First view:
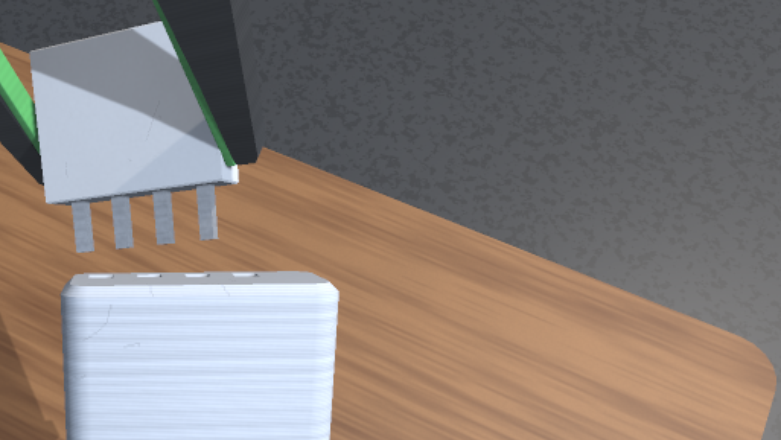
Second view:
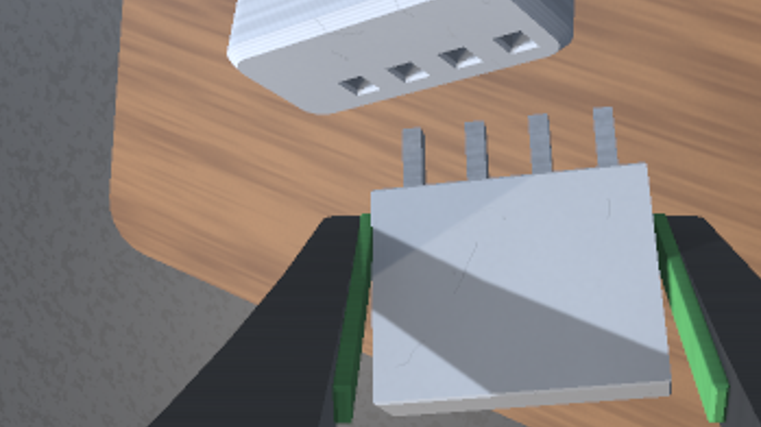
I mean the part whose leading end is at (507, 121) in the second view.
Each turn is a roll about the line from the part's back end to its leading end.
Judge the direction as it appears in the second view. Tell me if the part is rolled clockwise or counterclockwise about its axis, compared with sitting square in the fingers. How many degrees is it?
10 deg counterclockwise

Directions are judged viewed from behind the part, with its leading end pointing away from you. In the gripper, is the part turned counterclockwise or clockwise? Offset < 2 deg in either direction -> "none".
Counterclockwise
